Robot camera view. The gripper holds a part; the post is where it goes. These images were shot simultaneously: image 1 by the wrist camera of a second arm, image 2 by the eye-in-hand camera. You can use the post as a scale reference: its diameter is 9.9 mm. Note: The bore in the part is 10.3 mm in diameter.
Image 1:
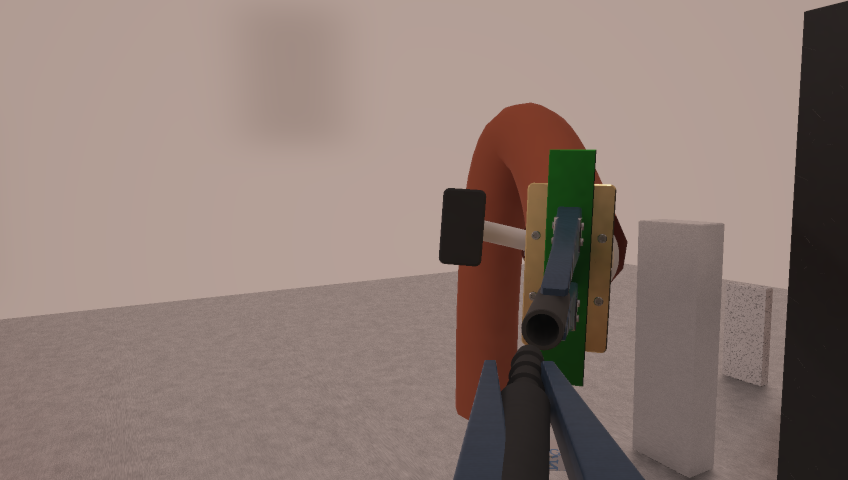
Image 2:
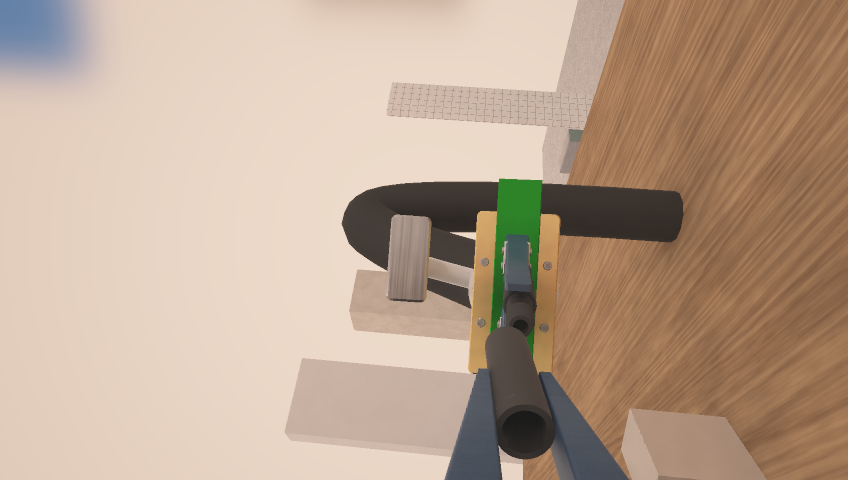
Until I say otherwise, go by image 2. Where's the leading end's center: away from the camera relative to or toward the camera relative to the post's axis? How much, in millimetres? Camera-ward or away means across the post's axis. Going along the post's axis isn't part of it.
Away, 3 mm
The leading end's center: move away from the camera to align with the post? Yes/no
No
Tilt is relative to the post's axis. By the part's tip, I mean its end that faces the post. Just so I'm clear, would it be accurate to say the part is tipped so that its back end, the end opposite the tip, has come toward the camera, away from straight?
No
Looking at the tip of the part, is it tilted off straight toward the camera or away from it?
Toward
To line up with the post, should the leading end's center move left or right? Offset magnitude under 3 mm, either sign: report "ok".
Right
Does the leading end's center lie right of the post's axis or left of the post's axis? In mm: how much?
Left, 5 mm
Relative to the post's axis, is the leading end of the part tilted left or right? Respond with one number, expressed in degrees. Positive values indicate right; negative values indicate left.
-5
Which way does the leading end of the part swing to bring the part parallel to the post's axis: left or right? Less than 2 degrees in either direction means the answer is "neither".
Right
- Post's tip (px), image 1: (529, 356)
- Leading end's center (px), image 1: (542, 329)
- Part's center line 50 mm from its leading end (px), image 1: (553, 298)
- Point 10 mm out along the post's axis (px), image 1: (530, 344)
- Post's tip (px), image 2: (520, 326)
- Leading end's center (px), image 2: (506, 346)
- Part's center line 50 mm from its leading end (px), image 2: (524, 430)
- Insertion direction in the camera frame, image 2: [0.16, -0.12, 0.98]
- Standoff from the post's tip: 12 mm
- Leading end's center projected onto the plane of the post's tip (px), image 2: (506, 335)
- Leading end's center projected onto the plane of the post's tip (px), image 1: (541, 343)
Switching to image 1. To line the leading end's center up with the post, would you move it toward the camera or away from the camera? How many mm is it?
Away, 4 mm
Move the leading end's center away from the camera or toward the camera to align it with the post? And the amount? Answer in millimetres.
Away, 4 mm
